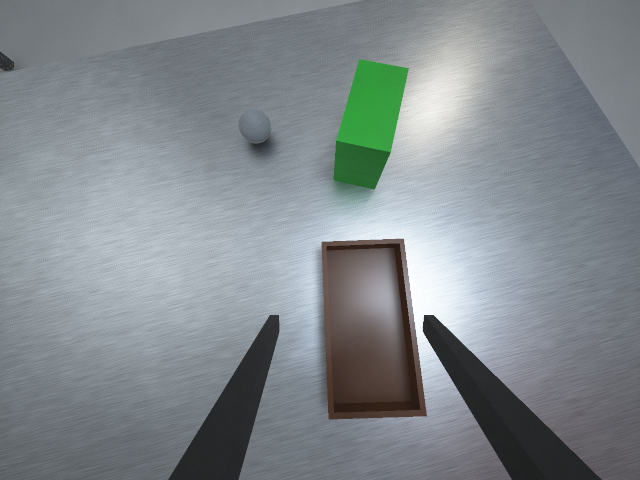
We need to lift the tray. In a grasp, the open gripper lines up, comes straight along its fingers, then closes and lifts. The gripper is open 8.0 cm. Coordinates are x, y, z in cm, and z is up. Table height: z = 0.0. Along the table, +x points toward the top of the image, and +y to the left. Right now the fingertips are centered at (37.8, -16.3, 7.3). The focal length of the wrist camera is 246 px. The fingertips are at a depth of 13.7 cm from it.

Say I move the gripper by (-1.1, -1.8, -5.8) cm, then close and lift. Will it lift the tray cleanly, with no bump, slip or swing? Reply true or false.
true

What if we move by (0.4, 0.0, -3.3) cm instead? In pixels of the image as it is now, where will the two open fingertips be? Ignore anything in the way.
(288, 312) and (404, 312)

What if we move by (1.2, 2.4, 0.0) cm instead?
(237, 299) and (377, 299)
